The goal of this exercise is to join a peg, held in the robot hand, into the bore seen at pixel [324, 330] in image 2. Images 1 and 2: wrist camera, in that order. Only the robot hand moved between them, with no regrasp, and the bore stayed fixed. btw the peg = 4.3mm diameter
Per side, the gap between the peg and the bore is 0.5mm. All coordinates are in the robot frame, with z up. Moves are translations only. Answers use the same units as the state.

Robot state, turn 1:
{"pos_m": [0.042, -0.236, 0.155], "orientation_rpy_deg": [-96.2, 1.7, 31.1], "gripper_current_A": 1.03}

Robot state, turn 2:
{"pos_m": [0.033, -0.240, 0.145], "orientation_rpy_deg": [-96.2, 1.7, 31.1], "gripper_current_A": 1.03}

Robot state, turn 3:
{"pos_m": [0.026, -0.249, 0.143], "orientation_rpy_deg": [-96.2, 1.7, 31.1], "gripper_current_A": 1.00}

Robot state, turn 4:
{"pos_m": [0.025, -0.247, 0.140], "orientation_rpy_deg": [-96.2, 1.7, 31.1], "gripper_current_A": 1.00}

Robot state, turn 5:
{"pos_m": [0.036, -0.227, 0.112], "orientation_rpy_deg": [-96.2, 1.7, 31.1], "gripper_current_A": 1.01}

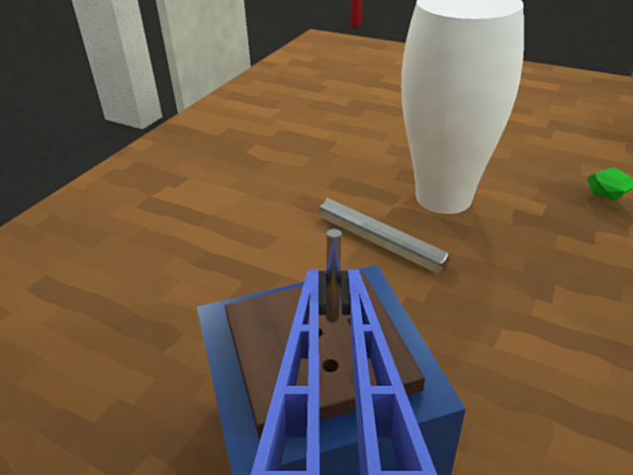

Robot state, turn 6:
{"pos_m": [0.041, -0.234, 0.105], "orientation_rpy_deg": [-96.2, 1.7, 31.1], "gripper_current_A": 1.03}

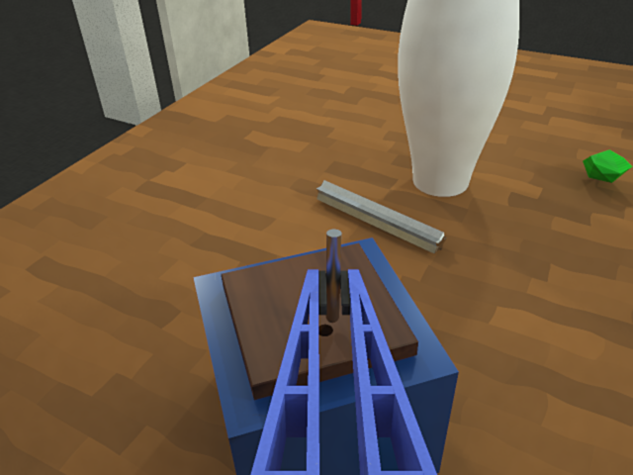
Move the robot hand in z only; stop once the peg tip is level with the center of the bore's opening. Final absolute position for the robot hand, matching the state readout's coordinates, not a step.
[0.041, -0.234, 0.102]
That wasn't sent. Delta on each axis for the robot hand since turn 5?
[0.005, -0.007, -0.007]
